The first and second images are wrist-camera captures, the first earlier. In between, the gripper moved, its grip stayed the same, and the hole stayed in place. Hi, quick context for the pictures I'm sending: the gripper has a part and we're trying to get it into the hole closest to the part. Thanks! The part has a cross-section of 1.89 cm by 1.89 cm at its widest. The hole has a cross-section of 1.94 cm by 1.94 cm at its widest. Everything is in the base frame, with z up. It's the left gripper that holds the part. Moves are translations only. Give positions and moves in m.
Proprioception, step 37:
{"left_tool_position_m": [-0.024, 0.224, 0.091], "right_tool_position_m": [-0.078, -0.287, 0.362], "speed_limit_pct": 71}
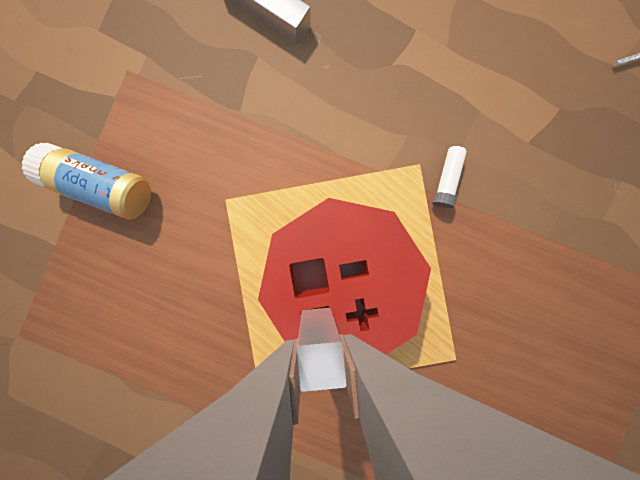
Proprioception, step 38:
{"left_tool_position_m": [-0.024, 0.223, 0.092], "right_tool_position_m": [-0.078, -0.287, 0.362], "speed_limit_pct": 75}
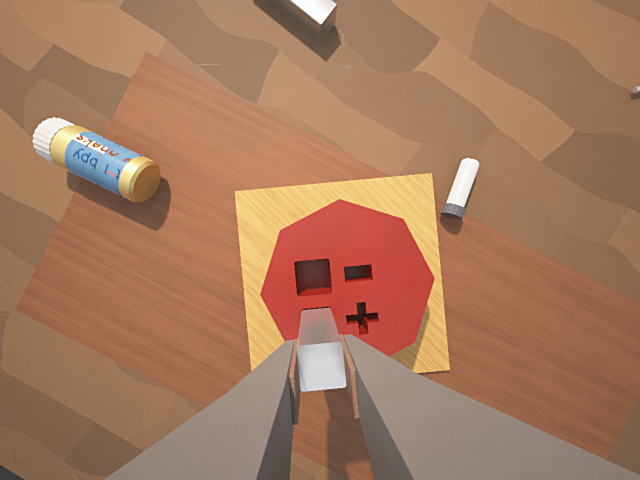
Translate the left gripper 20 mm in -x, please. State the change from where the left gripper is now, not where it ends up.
[-0.020, 0.000, 0.000]
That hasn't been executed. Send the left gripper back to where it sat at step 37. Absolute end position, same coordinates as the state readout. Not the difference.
[-0.024, 0.224, 0.091]
